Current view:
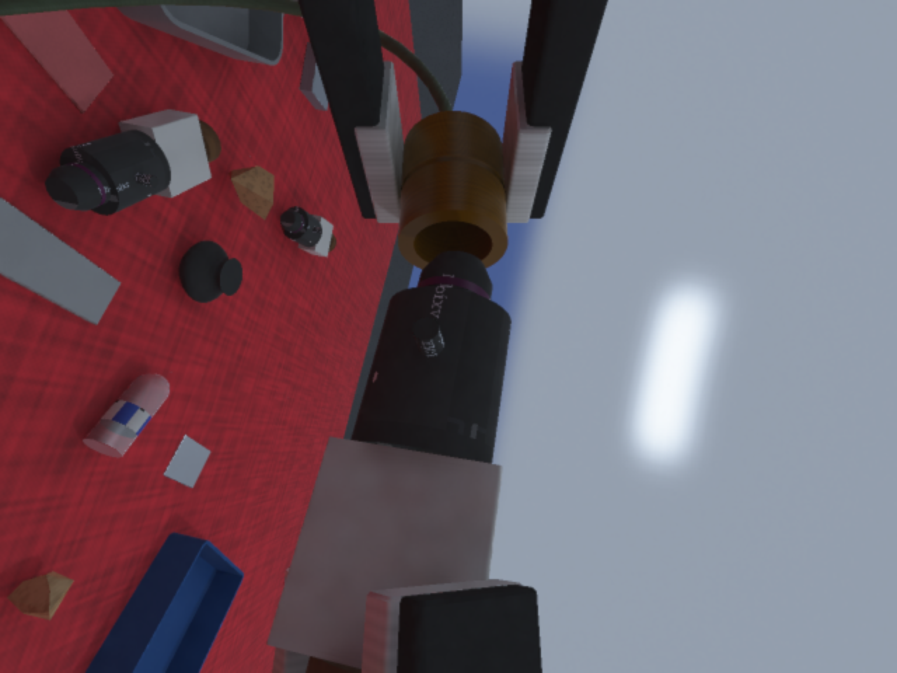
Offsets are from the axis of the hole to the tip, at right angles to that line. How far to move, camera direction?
2.1 mm away from the camera.

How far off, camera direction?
2.1 mm too close to the camera.

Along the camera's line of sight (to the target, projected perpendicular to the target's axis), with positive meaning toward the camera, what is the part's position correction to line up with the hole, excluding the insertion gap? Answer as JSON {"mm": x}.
{"mm": -2.1}

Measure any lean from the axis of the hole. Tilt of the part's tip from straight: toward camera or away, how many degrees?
Away, 2°

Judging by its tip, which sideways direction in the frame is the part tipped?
Right

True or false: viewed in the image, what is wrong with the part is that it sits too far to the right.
True

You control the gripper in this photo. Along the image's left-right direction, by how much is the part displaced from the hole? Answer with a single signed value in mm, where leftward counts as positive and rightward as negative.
-1.6 mm

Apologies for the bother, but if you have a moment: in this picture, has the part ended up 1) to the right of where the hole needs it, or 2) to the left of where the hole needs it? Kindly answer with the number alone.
1
